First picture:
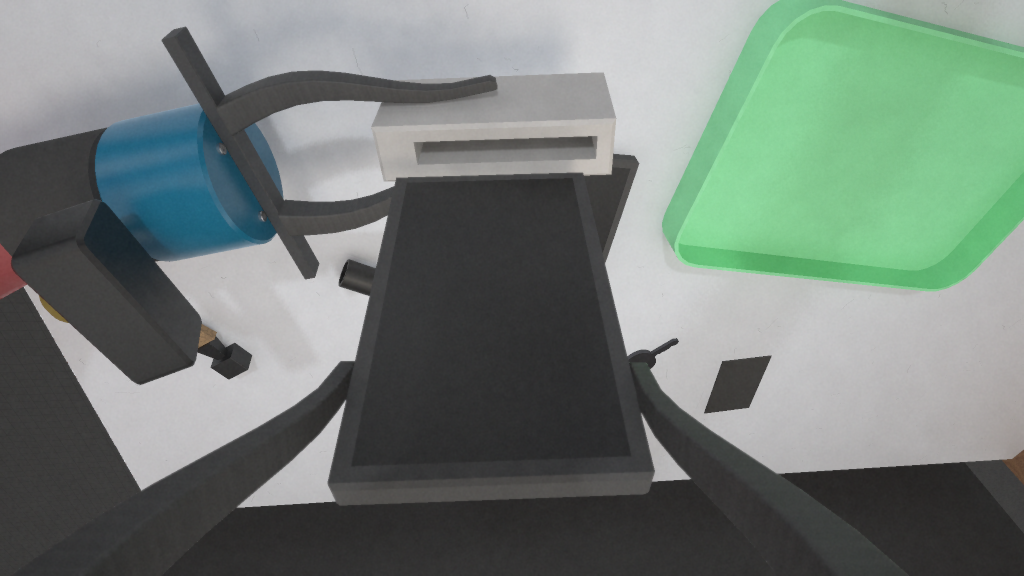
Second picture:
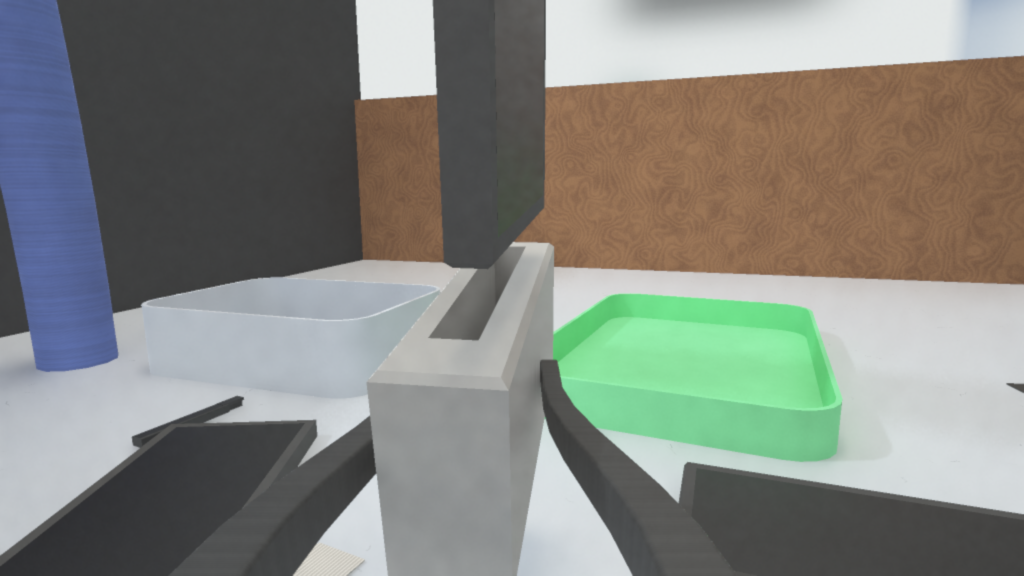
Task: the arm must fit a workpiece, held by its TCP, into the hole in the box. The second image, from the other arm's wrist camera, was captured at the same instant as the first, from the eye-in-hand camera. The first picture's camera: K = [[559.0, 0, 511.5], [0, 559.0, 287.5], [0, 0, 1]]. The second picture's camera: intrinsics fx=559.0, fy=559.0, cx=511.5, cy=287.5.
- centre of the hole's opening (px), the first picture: (505, 150)
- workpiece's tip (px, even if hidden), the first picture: (490, 183)
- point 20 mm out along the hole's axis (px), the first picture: (504, 177)
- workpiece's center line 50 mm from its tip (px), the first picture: (491, 268)
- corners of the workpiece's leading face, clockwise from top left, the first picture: (400, 178), (579, 173), (578, 187), (402, 193)
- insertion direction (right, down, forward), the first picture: [0.01, -0.68, 0.73]
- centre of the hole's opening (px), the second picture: (488, 281)
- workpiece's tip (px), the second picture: (506, 233)
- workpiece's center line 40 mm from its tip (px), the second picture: (504, 46)
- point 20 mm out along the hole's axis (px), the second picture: (485, 202)
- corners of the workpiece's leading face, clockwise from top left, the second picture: (452, 267), (517, 211), (539, 212), (488, 269)
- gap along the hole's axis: 13.9 mm
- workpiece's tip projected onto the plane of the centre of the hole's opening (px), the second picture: (507, 290)
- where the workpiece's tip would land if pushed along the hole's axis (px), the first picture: (491, 164)
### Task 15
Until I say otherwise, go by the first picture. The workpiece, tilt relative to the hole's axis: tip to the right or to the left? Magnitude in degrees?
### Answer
left, 3°
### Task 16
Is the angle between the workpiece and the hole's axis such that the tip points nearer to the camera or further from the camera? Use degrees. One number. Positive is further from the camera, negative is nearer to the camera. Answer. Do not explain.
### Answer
0
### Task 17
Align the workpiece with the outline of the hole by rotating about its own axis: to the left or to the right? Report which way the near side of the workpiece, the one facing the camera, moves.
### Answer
left
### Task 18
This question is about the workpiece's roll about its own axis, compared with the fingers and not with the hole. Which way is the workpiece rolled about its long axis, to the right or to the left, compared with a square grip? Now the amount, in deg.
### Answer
0°
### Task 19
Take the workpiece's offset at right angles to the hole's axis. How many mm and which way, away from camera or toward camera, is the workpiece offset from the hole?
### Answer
6.5 mm away from the camera.
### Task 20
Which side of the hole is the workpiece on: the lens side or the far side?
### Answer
the far side
